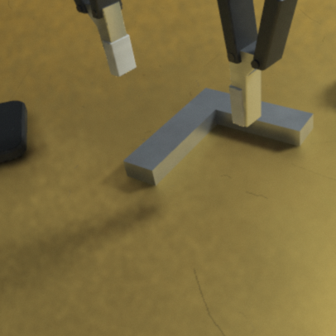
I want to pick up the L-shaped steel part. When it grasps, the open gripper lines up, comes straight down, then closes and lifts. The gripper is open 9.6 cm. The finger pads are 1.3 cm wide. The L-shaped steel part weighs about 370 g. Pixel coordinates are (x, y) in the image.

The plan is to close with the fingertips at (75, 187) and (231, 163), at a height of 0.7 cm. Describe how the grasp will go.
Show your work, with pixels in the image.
Way in: clear.
The fingers overlap it by 0.6 cm from their tips.
They meet a corner or a slope.
That's too steep for friction to hold.
Answer: It slips out as the fingers close.
